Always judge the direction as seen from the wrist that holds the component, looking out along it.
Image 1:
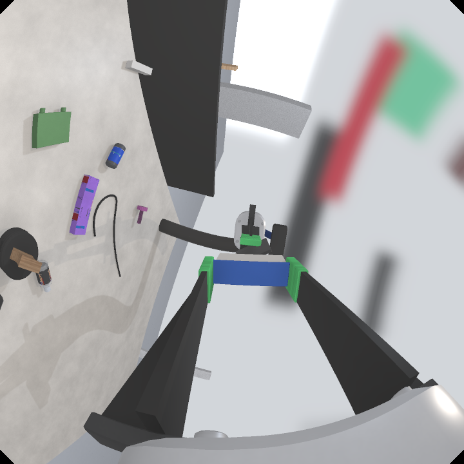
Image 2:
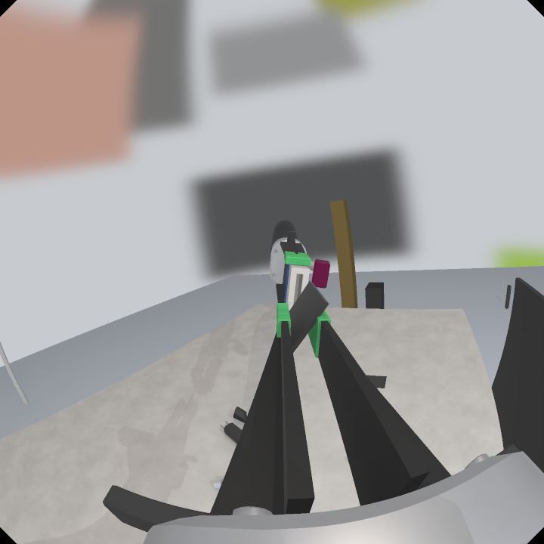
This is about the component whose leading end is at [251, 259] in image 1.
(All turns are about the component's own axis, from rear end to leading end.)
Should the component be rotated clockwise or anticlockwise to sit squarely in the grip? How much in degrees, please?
31.9 degrees anticlockwise

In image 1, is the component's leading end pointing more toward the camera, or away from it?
Toward
